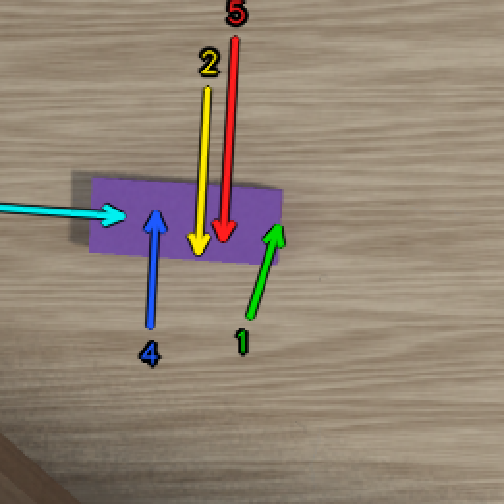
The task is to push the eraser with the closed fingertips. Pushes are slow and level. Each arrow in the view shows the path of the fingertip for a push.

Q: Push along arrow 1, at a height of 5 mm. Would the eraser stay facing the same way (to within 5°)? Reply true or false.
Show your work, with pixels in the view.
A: The push goes from (250, 316) to (277, 227).
In the view, it goes mostly up.
The center of mass is at (187, 220).
The push's line passes right of the center of mass.
Pushing up, right of the center of mass, turns it counterclockwise.
Answer: false
